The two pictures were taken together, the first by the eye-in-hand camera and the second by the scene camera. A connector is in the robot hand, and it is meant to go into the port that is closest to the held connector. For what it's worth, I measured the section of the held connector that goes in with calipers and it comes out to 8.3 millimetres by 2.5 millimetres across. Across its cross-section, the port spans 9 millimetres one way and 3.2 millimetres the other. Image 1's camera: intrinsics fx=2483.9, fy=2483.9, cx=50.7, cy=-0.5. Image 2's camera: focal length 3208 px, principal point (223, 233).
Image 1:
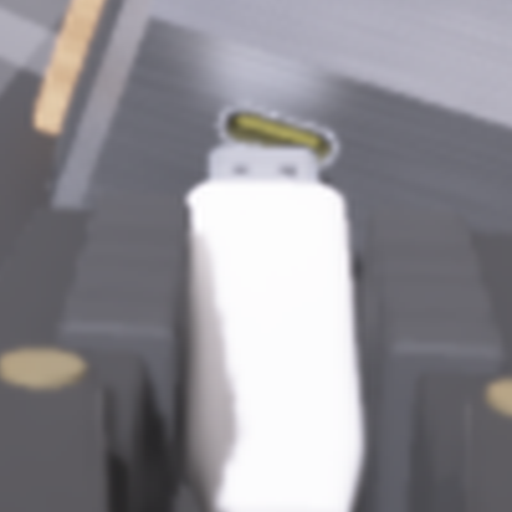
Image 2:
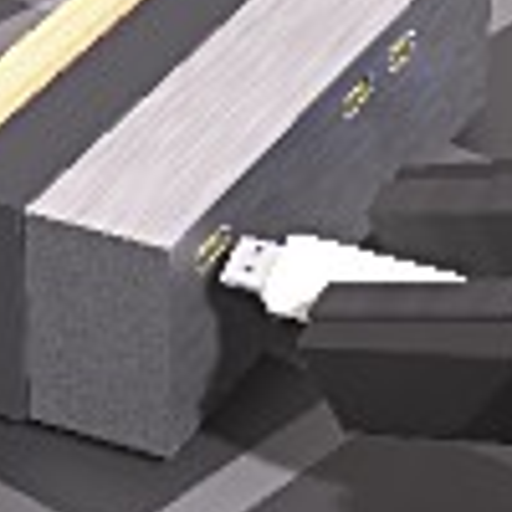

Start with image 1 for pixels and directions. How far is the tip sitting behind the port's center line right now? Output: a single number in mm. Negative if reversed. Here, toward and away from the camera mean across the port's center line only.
-0.2

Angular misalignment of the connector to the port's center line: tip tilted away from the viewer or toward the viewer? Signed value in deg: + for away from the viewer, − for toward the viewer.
-3

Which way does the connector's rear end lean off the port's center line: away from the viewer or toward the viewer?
away

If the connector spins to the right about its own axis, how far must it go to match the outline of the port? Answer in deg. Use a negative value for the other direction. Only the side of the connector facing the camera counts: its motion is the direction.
16

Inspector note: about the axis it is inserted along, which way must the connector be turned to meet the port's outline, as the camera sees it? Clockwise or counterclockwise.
clockwise

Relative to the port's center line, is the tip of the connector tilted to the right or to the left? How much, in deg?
left, 3°
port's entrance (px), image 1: (277, 136)
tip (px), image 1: (262, 158)
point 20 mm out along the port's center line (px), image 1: (273, 284)
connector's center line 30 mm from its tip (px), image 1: (273, 417)
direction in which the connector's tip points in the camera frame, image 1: [0.05, -0.53, 0.84]
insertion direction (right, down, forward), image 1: [0.10, -0.49, 0.87]
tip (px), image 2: (232, 259)
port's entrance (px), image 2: (212, 249)
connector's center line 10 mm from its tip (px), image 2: (300, 277)
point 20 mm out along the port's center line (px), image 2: (345, 284)
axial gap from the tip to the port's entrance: 3.6 mm
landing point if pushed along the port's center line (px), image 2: (208, 253)
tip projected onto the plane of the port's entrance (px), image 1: (263, 133)

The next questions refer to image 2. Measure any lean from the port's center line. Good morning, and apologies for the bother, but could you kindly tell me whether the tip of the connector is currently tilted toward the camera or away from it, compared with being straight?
Toward

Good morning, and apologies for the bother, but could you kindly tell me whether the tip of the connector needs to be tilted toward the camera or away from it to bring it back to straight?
Away
